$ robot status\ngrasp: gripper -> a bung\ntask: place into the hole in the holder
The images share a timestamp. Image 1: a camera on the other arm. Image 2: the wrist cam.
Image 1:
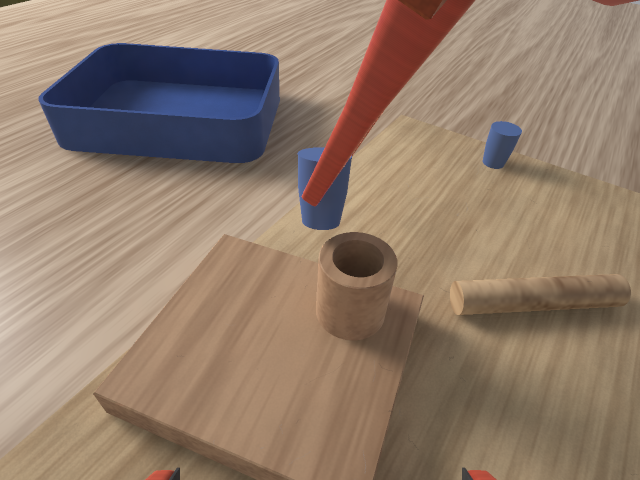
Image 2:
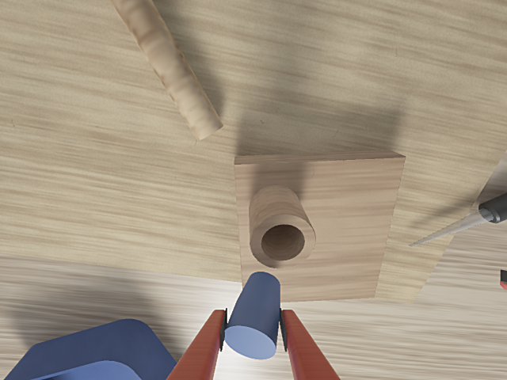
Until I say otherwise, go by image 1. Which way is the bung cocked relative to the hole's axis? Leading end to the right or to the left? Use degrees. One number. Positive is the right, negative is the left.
1
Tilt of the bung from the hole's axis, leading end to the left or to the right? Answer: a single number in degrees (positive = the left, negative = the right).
-1
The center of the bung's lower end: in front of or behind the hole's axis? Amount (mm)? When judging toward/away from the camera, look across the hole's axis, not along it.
12.9 mm behind
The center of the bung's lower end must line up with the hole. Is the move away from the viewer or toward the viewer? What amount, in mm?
12.9 mm toward
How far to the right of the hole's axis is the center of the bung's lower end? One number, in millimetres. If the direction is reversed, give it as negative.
-14.9
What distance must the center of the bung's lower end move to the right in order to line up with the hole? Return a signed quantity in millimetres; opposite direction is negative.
14.9
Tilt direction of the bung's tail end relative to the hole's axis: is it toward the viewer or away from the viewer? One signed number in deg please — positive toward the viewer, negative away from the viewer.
-17
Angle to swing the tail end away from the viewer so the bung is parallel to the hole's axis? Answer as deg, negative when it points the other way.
-17
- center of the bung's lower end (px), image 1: (321, 222)
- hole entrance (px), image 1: (358, 257)
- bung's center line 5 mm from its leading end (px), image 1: (321, 209)
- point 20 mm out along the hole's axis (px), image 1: (364, 215)
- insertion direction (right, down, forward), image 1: [-0.04, 0.71, 0.71]
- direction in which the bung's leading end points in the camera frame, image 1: [-0.05, 0.88, 0.47]
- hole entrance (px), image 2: (283, 243)
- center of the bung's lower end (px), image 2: (264, 283)
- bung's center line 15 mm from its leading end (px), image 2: (256, 314)
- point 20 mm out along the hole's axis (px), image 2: (291, 277)
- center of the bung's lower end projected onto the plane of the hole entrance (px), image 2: (263, 276)
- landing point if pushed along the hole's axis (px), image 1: (320, 229)
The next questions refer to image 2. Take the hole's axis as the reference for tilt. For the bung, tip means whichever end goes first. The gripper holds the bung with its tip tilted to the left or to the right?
The tip is tilted to the right.
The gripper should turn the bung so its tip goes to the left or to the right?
So the tip goes to the left.
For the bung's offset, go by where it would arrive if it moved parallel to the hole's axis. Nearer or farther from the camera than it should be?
farther
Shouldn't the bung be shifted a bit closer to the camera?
Yes
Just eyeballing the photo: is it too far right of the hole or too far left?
It's too far left.
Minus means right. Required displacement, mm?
-10.8 mm
